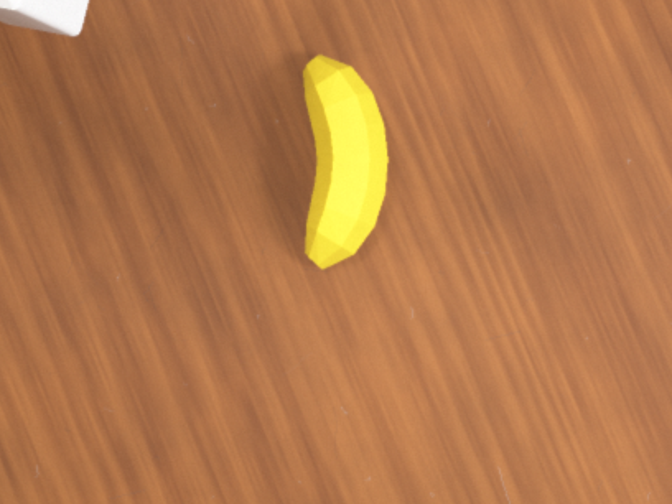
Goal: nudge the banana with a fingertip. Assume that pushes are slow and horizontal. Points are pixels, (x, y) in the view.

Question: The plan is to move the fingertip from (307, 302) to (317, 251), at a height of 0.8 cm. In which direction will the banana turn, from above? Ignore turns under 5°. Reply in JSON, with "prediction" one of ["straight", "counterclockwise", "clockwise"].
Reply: {"prediction": "straight"}
